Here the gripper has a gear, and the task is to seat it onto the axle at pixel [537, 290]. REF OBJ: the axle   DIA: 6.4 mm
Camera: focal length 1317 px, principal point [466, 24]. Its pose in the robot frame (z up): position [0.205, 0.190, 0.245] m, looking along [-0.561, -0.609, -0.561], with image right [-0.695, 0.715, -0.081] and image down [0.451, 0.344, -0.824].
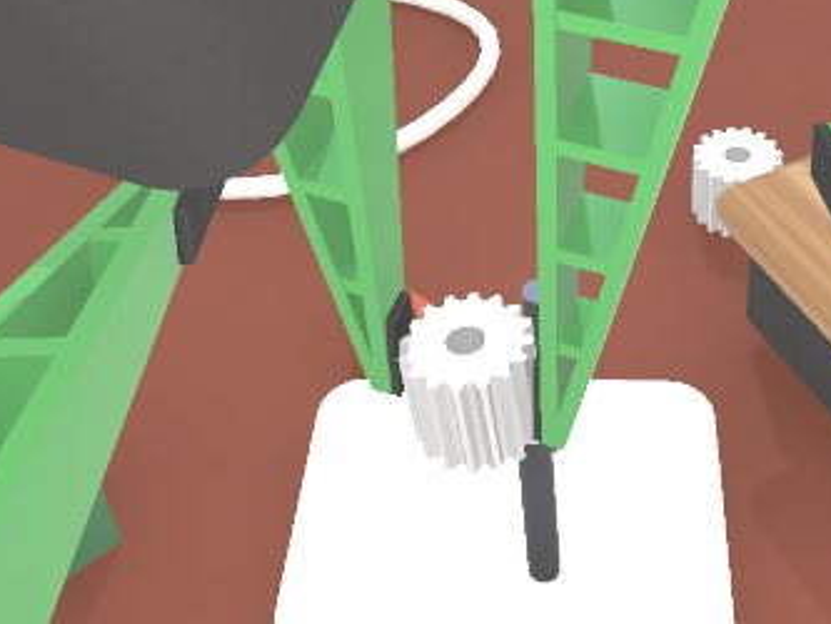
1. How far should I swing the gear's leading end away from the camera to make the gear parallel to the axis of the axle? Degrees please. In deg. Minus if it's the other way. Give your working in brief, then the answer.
Leading end at [480, 421]
10 mm back along its center line: [472, 379]
If it were straight, that would be at [476, 382]
The difference has a component of 3.7 px away from the camera
At about 4.67 px/mm, that's 3.7 / 4.67 = 0.8 mm
Its upper end leans asin(0.8 / 10) = 5° that way, so its leading end points toward the camera
Answer: 5
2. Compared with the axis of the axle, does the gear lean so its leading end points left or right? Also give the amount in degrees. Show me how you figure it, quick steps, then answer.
Leading end at [480, 421]
10 mm back along its center line: [472, 379]
If it were straight, that would be at [476, 382]
The difference has a component of 3.5 px left
At about 5.95 px/mm, that's 3.5 / 5.95 = 0.6 mm
Its upper end leans asin(0.6 / 10) = 3° that way, so its leading end points right
Answer: Right, 3°
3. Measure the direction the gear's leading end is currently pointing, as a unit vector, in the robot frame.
[0.01, 0.10, -1.00]
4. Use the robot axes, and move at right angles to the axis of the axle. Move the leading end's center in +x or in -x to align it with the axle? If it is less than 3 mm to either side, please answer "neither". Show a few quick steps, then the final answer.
Move right ≈ 12.4 mm, along [-0.73, 0.69, 0.00]
Move away from the camera ≈ 30.7 mm, along [-0.69, -0.73, 0.00]
x: 12.4 × -0.73 + 30.7 × -0.69 = -30.2 mm
Answer: -x
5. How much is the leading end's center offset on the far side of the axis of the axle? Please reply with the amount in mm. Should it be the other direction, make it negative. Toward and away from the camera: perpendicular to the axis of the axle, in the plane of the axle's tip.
-30.7
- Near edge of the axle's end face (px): [539, 303]
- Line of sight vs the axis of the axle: 44°
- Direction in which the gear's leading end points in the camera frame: [0.14, 0.86, 0.49]
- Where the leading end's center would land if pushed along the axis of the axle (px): [481, 426]
